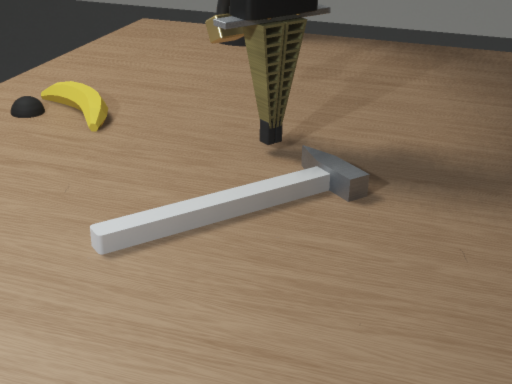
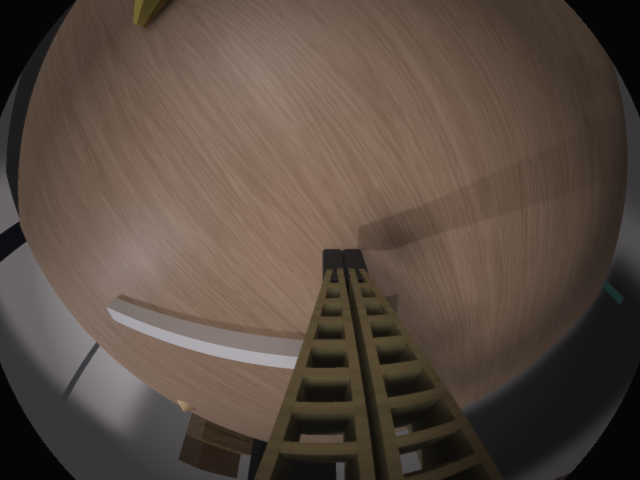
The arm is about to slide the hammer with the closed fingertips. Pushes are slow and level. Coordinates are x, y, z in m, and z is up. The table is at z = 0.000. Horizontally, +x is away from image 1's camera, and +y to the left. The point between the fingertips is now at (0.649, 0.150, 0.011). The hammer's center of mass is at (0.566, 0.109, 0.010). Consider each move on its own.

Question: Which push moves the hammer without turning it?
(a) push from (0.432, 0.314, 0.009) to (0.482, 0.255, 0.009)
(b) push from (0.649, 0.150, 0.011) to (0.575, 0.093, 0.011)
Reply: (a)

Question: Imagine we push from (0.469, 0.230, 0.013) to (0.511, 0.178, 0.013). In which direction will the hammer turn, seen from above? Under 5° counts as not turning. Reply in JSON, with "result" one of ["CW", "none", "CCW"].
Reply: {"result": "none"}
